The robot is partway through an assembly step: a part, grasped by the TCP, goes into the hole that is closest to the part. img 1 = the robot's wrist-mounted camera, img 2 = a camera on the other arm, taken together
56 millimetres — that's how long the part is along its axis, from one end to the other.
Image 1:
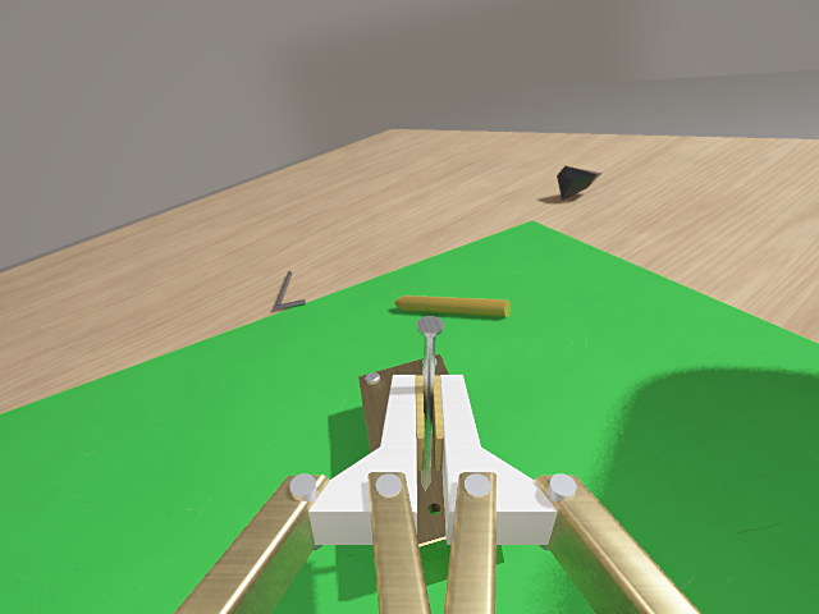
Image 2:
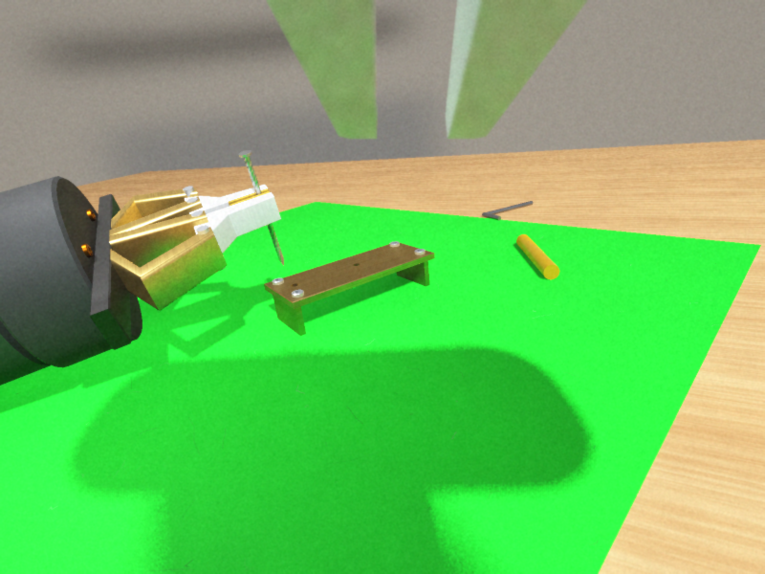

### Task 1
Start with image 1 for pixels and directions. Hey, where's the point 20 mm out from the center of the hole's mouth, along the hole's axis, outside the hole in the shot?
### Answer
(419, 456)
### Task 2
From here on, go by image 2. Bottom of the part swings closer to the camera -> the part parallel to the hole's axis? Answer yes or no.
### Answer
Yes
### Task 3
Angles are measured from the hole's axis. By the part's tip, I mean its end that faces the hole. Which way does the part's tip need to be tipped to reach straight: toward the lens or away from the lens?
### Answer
Toward the lens, by 13.6°.
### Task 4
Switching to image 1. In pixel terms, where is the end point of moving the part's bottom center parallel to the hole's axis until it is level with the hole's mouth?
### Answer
(433, 519)
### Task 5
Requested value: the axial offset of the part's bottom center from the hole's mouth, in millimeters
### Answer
11.1
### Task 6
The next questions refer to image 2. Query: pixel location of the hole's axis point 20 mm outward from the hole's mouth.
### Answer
(287, 246)
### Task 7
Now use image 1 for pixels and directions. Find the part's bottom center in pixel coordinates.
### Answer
(425, 490)
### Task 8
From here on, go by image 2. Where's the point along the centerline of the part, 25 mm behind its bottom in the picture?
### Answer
(267, 219)
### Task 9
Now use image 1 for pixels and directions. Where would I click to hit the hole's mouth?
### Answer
(433, 509)
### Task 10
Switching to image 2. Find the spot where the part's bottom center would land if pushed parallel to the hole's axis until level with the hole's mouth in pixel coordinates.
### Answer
(287, 286)
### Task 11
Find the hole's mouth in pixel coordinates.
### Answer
(294, 285)
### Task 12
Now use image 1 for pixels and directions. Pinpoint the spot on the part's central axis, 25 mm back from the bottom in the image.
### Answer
(427, 427)
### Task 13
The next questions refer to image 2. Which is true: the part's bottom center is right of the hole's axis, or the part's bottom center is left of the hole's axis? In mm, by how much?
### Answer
3.4 mm left
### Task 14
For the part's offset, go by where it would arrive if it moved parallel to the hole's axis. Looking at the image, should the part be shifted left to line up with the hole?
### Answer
No
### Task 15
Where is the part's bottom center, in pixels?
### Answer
(283, 265)
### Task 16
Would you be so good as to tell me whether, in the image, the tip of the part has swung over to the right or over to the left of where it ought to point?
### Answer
It has swung 6.2° over to the right.
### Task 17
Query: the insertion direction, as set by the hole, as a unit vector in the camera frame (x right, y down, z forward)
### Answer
[0.11, 0.92, 0.36]
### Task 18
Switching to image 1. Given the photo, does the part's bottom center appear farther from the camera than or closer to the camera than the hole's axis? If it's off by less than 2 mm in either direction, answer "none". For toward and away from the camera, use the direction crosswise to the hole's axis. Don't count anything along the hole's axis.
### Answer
Closer
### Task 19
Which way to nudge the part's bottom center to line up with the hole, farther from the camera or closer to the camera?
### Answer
Farther
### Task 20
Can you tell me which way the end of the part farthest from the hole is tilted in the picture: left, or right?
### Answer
Right
